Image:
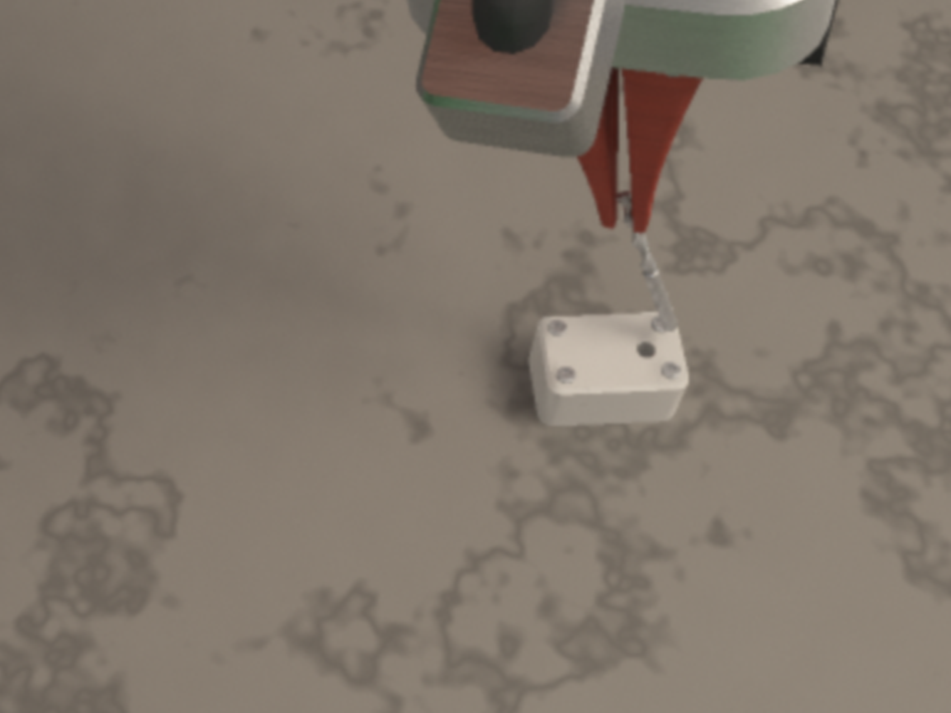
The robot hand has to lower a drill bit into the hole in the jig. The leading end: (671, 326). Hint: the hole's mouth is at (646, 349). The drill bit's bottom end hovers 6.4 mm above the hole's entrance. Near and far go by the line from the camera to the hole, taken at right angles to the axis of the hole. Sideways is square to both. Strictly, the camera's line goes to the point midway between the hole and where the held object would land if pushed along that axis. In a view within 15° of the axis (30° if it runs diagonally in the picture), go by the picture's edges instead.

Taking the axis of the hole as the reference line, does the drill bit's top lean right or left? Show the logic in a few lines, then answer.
Leading end at (671, 326)
50 mm back along its center line: (633, 225)
If it were straight, that would be at (713, 224)
The difference has a component of 73.8 px left
At about 3.79 px/mm, that's 73.8 / 3.79 = 19.5 mm
Its top leans asin(19.5 / 50) = 23° that way, so its leading end points right
Final answer: Left
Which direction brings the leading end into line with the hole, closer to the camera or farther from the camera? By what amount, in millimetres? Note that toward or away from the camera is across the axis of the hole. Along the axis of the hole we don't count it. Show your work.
Leading end at (671, 326), hole at (646, 349)
Gap along the axis ≈ 6.4 mm
Pushed straight in, it lands at (666, 338)
Its miss has a component of 17.3 px farther from the camera
Scale that way ≈ 2.77 px/mm
Offset = 17.3 / 2.77 = 6.2 mm
Final answer: Closer, 6.2 mm
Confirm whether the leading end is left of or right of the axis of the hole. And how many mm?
Right, 4.2 mm
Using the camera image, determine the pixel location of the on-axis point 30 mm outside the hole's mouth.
(668, 291)
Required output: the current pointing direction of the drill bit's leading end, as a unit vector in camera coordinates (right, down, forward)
[0.38, 0.52, 0.76]
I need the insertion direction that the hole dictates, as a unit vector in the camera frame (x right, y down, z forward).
[-0.02, 0.52, 0.85]
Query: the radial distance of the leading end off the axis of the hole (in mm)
7.5 mm
